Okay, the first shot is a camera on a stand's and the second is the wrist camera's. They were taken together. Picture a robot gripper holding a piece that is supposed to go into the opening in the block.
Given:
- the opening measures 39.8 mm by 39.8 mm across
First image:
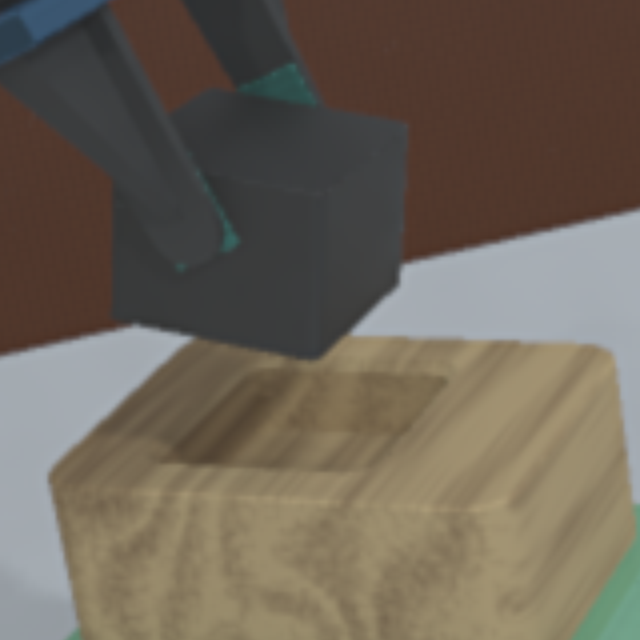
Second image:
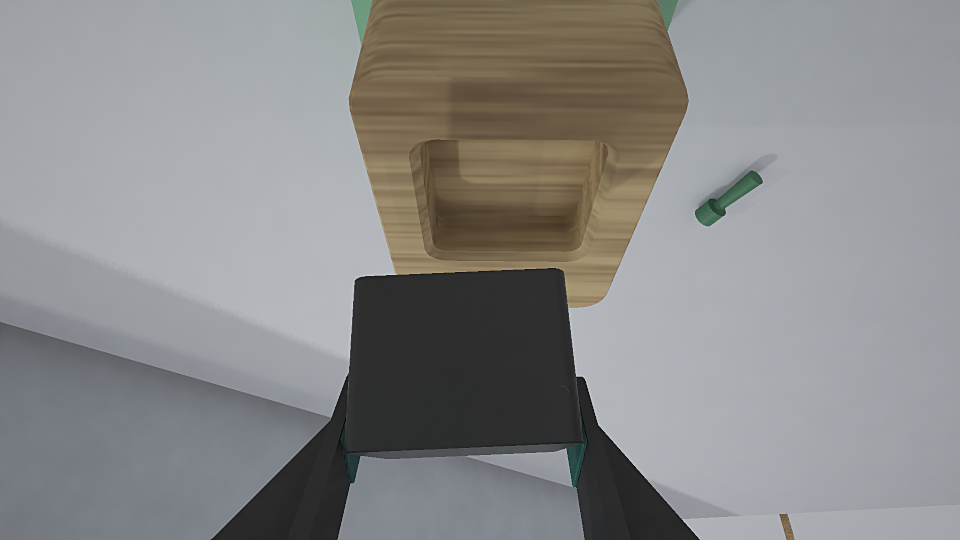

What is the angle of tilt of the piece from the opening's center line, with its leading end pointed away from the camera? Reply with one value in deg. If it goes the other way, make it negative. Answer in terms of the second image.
-10
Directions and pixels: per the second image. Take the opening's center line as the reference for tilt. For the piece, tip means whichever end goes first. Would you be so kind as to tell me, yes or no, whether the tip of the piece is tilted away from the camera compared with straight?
No
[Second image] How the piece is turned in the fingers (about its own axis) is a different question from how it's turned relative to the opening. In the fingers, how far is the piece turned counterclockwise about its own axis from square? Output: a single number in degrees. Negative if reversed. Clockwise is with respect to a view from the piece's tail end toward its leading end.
2
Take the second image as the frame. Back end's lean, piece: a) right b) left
a
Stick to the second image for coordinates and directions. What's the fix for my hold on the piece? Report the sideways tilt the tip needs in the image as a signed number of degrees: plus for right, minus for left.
3°
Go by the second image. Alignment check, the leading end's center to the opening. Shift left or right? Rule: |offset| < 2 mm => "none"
right
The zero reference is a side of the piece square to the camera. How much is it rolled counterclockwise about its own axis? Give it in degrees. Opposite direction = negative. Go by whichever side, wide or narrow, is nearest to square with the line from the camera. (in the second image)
2
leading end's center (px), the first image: (259, 300)
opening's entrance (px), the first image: (305, 410)
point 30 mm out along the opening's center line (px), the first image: (278, 251)
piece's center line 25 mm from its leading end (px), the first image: (263, 160)
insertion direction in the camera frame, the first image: [0.11, 0.93, 0.36]
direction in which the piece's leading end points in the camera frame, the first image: [-0.08, 0.93, 0.36]
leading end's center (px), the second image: (463, 305)
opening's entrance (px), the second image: (510, 210)
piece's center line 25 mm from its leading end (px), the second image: (467, 430)
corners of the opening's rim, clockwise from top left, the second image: (416, 146), (613, 148), (579, 258), (433, 256)
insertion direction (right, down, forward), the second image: [0.01, -0.84, 0.54]
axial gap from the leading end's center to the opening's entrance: 26 mm
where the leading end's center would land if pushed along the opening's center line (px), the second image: (467, 210)
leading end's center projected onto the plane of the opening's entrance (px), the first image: (282, 436)
